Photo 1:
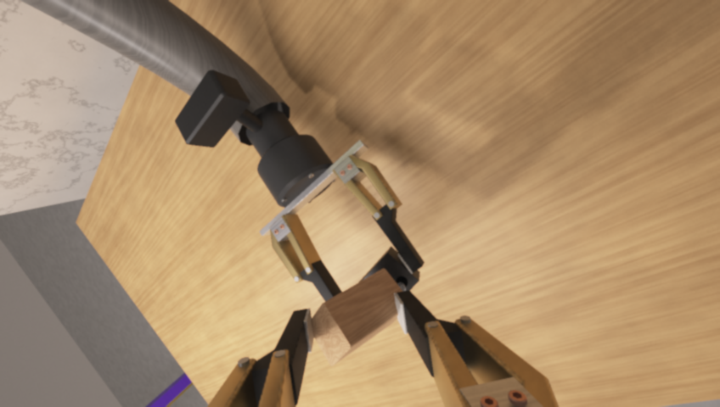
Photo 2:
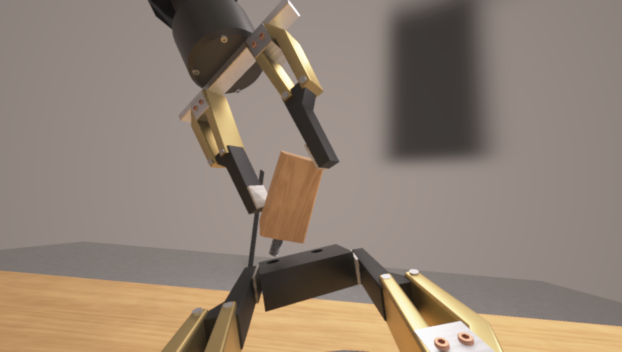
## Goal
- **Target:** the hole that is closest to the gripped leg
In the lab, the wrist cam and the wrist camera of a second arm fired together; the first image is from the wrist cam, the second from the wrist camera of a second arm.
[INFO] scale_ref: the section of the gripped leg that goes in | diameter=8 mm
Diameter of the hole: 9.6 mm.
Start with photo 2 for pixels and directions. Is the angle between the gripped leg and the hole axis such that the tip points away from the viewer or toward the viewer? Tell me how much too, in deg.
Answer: away, 18.3°
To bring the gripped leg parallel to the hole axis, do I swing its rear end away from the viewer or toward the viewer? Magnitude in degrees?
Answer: away, 18.3°
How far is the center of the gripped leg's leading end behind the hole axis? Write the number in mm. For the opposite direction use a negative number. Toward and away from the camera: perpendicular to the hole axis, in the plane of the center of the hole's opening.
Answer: 1.8
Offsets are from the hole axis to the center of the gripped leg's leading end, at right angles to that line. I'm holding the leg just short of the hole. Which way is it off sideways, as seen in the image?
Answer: Right.
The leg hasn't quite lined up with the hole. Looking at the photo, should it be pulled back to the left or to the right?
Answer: It should be pulled back to the left.
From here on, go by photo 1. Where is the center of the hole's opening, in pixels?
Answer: (401, 282)
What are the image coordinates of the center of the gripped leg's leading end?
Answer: (401, 287)
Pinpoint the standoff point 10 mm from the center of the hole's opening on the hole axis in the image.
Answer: (400, 286)
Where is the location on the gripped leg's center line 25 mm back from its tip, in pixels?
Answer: (381, 300)
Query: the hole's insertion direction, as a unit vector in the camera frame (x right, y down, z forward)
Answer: [0.25, -0.07, 0.97]
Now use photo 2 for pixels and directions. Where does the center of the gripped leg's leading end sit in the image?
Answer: (273, 253)
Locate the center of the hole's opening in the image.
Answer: (272, 261)
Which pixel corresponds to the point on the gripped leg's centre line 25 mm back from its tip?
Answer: (282, 222)
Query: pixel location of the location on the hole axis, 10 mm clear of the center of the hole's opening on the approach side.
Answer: (270, 247)
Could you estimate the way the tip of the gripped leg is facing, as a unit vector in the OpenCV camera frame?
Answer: [-0.28, 0.95, 0.12]
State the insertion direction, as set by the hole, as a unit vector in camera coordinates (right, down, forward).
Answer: [0.17, 0.98, -0.09]
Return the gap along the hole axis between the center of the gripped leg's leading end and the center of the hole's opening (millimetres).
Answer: 5.0 mm
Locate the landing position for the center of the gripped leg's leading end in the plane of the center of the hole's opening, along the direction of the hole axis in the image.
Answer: (274, 260)
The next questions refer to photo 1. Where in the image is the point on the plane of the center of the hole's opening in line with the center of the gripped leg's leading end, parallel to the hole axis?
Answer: (402, 284)
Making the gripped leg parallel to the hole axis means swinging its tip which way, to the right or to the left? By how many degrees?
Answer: left, 26.3°
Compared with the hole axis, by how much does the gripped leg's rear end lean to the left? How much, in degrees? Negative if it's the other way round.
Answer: 26.3
